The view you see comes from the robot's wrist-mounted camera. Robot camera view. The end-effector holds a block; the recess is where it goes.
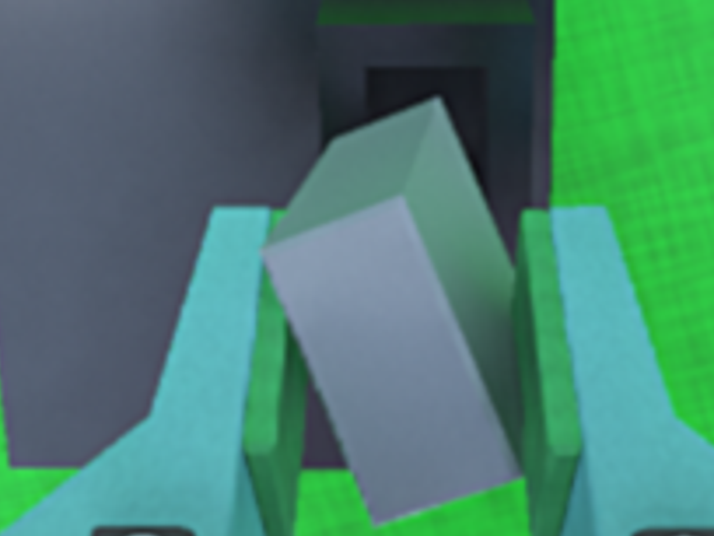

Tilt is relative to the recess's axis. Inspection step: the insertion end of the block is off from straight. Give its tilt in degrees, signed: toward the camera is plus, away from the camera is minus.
-12°

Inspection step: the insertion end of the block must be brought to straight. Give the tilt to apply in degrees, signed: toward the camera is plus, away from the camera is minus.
12°

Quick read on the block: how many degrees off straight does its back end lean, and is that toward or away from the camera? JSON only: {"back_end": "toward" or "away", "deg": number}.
{"back_end": "toward", "deg": 12}

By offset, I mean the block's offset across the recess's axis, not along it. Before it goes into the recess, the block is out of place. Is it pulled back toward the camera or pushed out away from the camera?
Pushed out

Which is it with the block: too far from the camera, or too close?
Too far from the camera, 2.6 mm.

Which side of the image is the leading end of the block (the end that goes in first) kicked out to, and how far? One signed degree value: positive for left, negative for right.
-7°

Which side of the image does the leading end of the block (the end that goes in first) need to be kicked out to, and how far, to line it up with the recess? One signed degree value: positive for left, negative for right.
7°

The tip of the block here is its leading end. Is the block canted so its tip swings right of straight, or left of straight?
Right

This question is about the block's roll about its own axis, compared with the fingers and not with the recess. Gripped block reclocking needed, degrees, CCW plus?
-23°

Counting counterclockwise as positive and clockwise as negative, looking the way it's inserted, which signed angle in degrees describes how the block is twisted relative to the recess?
24°

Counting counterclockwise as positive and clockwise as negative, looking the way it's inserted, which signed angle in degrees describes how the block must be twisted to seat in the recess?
-24°

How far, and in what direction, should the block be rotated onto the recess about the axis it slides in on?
24 degrees clockwise
